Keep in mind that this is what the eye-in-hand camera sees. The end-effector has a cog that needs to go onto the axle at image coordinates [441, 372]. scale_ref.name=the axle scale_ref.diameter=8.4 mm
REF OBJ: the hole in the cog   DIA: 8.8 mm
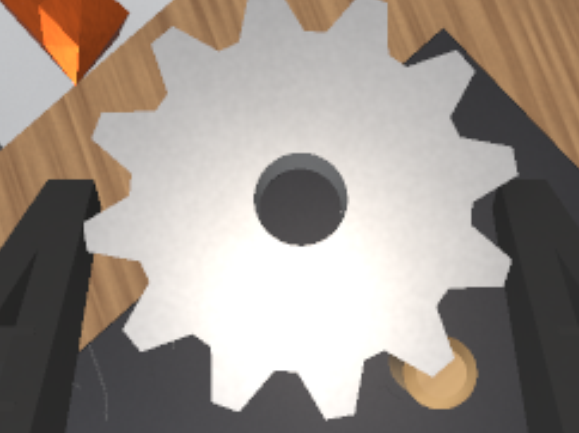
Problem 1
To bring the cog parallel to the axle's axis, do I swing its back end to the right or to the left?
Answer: left
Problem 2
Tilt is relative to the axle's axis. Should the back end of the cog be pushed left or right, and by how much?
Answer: Left, 3°
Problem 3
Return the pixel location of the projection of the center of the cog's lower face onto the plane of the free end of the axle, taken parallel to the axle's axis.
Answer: (303, 219)
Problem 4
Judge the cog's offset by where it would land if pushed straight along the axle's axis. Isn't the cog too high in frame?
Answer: Yes
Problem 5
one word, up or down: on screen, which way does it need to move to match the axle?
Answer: down
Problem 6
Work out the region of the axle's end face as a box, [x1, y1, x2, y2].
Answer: [416, 347, 466, 398]
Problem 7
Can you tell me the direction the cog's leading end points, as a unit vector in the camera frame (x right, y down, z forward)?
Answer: [0.00, 0.07, 1.00]
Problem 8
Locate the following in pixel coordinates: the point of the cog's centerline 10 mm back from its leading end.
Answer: (300, 200)
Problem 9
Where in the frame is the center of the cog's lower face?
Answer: (300, 209)
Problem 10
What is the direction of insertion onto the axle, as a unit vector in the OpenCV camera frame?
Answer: [0.05, 0.11, 0.99]
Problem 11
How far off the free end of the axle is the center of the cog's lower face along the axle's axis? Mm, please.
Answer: Can't tell exactly when looking along the axis: roughly 6 to 17 mm. A side view would help.
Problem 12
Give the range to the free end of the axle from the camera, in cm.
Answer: 10.2 cm
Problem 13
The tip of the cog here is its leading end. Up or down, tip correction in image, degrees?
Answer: Down 2°
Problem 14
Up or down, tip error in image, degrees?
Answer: Up 2°
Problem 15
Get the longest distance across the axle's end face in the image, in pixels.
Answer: 51
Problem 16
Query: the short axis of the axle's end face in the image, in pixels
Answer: 49
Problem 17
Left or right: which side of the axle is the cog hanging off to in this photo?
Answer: left
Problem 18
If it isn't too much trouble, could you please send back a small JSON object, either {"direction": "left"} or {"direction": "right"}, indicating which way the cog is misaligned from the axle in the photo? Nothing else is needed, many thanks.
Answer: {"direction": "left"}
